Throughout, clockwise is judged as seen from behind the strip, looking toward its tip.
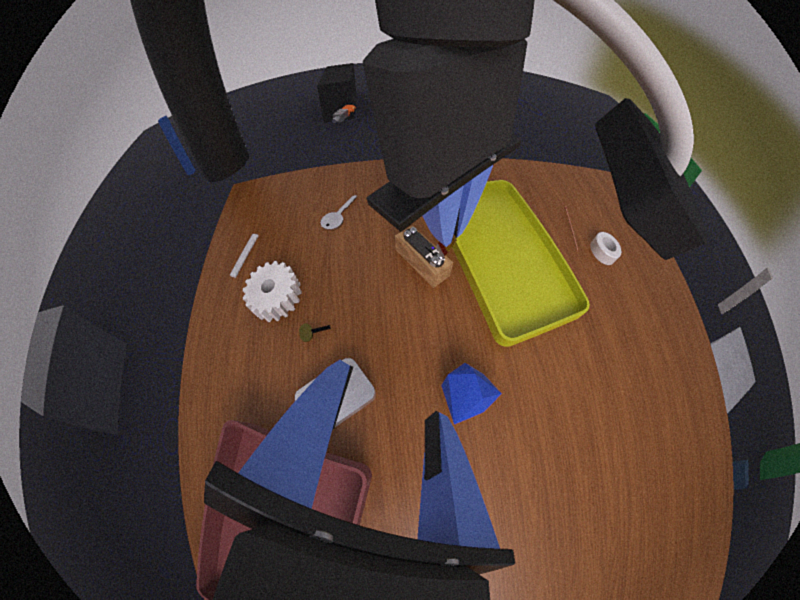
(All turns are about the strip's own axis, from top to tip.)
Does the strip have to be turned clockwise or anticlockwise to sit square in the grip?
anticlockwise
